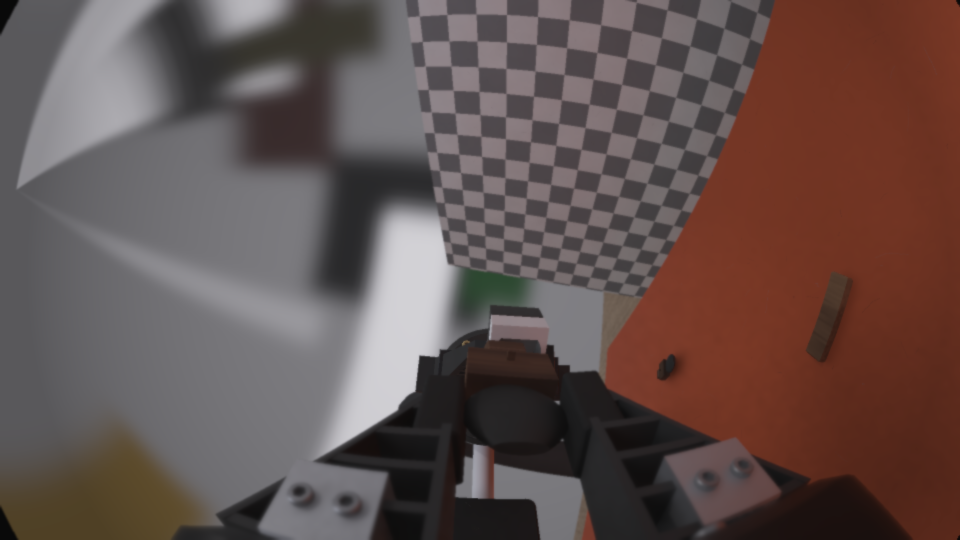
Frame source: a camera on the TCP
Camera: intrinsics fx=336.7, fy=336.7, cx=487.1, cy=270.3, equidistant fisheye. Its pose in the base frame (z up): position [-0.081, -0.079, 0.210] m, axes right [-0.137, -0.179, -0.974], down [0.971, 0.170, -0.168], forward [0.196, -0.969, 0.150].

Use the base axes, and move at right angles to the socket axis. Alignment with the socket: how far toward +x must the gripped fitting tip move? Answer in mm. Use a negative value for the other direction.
0.0
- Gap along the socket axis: 0.2 mm

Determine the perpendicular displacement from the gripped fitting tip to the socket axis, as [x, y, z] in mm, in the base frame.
[0.0, -1.0, -4.7]
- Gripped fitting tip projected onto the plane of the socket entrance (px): [504, 351]
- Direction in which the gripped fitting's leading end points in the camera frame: [-0.03, -0.20, 0.98]
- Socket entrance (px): [517, 352]
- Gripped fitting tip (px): [504, 351]

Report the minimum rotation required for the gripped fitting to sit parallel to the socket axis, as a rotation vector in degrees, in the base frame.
[1, 0, 0]

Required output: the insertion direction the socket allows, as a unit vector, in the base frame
[0.00, -0.98, 0.20]

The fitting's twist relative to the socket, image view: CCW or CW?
CW
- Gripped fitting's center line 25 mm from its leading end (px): [511, 389]

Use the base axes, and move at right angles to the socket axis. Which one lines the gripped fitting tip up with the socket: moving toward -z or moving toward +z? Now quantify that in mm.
4.7 mm -z

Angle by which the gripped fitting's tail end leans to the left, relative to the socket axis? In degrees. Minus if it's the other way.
-1

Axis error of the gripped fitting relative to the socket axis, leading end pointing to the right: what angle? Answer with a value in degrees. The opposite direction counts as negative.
-1

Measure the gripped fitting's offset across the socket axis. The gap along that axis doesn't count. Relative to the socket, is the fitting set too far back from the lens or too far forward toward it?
Too far forward toward the lens, 1.5 mm.

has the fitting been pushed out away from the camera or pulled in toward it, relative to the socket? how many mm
pulled in toward the camera, 1.5 mm

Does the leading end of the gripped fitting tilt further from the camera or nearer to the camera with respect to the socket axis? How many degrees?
0°
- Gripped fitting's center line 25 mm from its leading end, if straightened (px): [509, 389]
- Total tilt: 1°
